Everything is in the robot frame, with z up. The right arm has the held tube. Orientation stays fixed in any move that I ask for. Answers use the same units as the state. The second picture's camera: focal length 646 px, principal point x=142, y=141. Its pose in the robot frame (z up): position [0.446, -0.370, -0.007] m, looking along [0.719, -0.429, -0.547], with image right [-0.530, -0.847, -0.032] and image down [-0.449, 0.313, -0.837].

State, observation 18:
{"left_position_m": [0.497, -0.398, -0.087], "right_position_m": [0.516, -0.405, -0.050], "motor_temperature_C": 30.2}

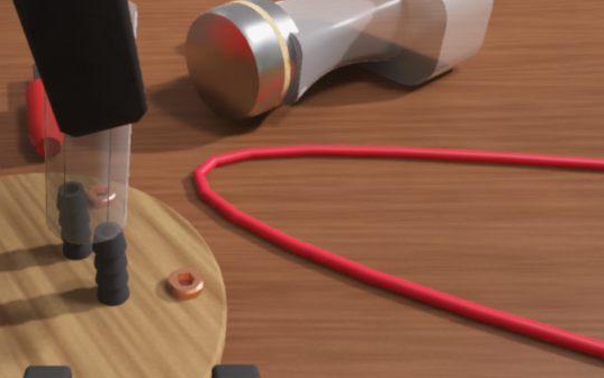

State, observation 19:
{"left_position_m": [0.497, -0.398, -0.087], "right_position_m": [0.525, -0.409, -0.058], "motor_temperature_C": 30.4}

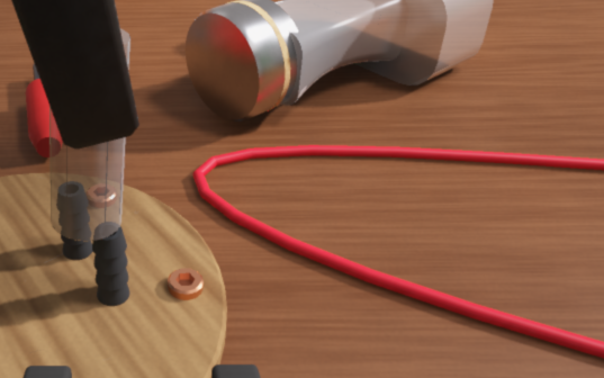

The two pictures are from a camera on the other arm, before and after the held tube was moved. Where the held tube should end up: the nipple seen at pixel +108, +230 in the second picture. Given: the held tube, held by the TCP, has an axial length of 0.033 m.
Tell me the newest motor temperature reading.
30.4 C

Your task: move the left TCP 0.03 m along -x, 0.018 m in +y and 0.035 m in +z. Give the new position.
[0.467, -0.380, -0.052]

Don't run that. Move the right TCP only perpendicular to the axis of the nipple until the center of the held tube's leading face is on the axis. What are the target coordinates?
[0.524, -0.412, -0.058]
